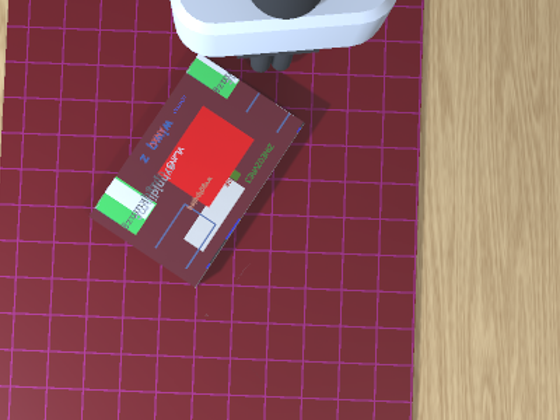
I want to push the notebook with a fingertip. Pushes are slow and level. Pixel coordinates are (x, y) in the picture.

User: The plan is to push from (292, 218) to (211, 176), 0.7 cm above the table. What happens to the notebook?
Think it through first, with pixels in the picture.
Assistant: In the picture, it goes mostly left.
The center of mass is at (197, 170).
The push's line passes through the center of mass.
Pushing left, through the center of mass, slides it with almost no turn.
Answer: It slides along with almost no turn.
